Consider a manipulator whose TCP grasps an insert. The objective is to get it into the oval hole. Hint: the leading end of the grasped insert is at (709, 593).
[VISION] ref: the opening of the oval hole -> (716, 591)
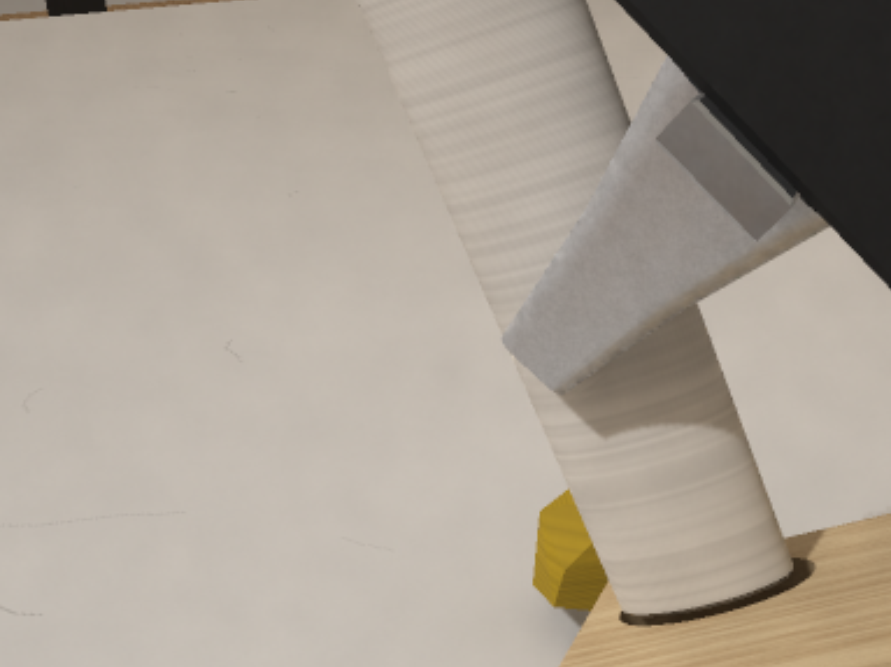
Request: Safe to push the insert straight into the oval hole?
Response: Yes. It's lined up and straight, so guide it straight in.
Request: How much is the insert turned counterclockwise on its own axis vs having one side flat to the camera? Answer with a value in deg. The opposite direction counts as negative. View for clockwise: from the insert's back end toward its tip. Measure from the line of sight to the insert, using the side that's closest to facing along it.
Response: -22.0
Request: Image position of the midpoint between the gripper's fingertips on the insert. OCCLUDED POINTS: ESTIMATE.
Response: (556, 341)
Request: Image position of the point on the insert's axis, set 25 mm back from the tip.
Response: (649, 444)
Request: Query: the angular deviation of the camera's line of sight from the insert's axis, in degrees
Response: 66.4
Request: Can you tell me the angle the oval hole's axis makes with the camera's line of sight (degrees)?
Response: 66.5
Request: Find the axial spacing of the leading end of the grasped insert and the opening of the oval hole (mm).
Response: 0.2
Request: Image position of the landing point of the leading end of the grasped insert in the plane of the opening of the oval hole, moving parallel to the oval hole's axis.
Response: (709, 594)
